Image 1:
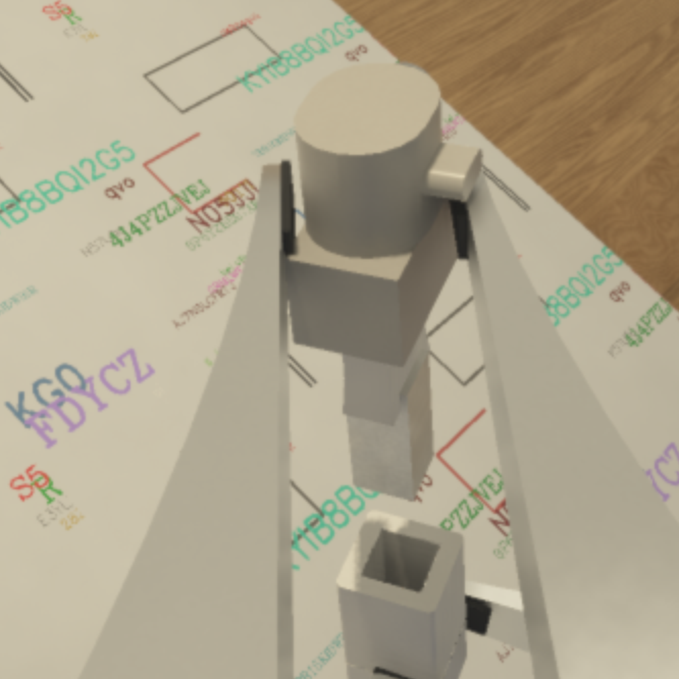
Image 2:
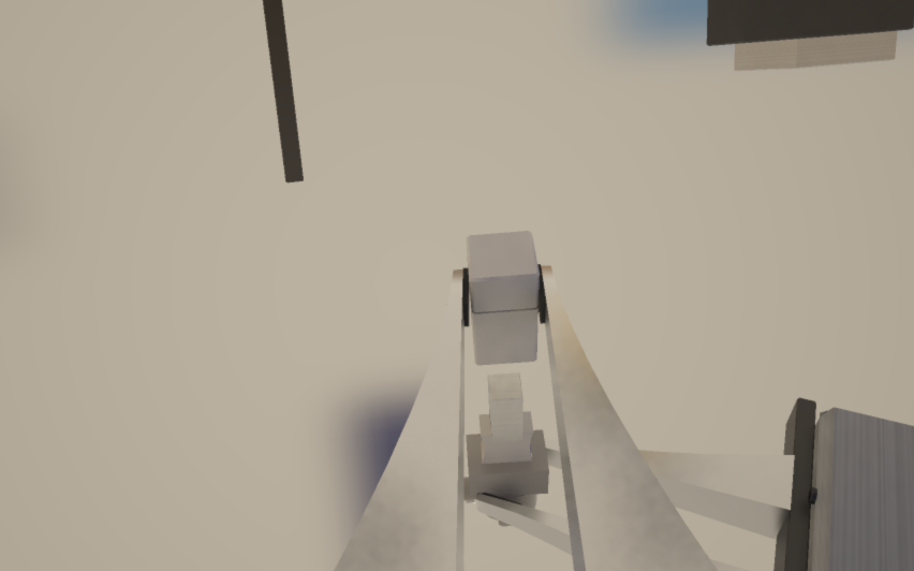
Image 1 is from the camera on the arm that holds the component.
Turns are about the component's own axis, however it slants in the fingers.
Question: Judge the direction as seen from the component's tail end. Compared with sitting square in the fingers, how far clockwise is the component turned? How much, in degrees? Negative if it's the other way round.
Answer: 23
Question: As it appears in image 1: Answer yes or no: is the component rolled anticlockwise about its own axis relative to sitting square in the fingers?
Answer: No
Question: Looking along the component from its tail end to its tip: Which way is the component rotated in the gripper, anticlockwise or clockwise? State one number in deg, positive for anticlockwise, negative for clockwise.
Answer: -23
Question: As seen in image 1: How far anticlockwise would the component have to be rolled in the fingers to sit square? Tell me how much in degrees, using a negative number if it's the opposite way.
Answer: 23
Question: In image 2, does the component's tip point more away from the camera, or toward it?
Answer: Toward
